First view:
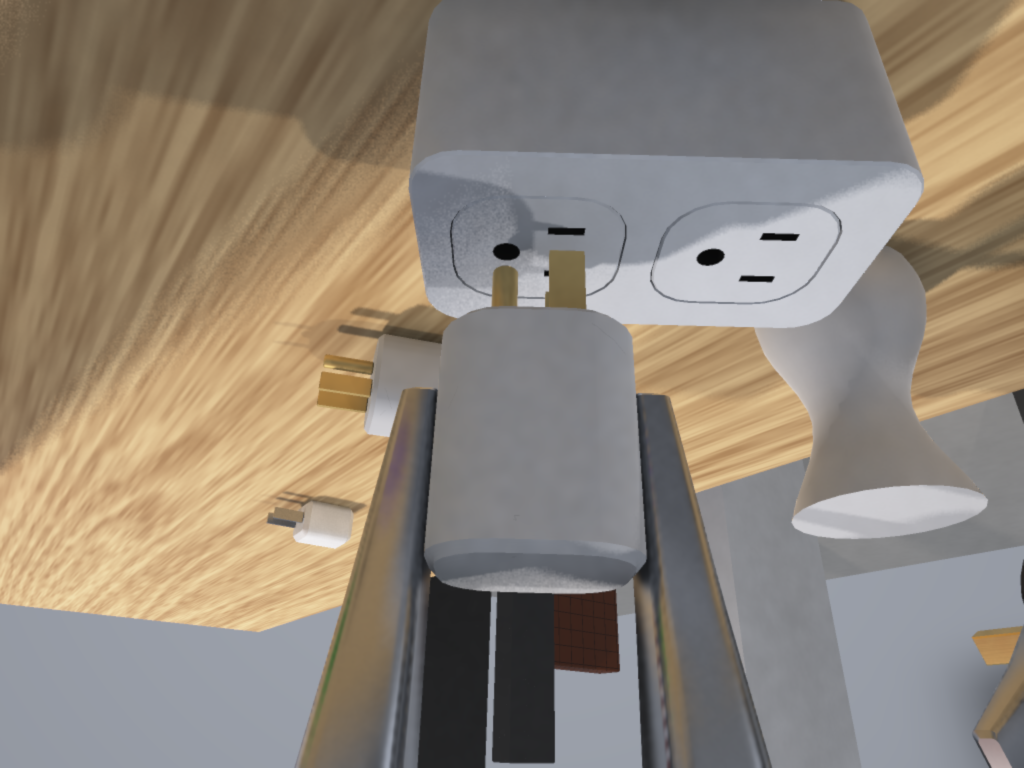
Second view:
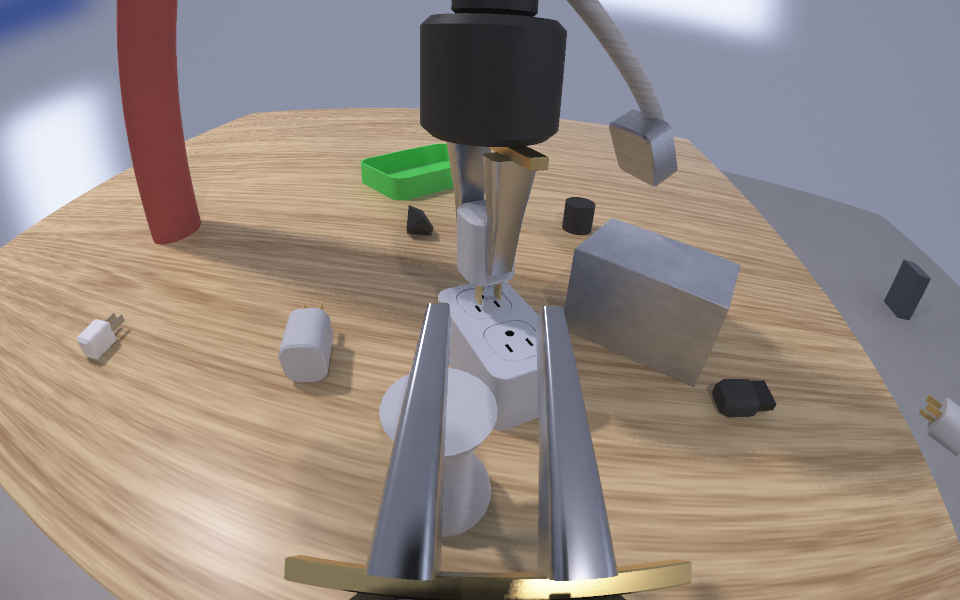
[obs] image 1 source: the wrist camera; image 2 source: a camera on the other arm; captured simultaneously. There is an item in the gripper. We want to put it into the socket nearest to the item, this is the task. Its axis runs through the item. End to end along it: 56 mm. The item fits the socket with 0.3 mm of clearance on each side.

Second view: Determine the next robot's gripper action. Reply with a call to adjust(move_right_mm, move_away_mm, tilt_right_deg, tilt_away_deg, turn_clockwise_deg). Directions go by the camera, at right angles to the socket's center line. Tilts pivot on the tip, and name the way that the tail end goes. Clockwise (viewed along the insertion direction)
adjust(0.0, 0.0, 0, 0, 0)
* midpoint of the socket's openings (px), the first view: [537, 252]
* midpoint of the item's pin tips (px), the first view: [536, 272]
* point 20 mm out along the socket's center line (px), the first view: [536, 341]
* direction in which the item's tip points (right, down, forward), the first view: [0.03, -0.88, 0.47]
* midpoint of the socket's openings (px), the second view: [483, 301]
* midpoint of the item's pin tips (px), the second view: [484, 295]
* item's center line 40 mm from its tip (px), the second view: [486, 237]
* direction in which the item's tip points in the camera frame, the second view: [-0.03, 0.82, 0.57]
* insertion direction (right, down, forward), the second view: [-0.04, 0.82, 0.57]
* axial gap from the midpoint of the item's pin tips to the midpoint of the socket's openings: 4.7 mm
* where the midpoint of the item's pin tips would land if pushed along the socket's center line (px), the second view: [483, 301]
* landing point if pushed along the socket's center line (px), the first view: [536, 252]
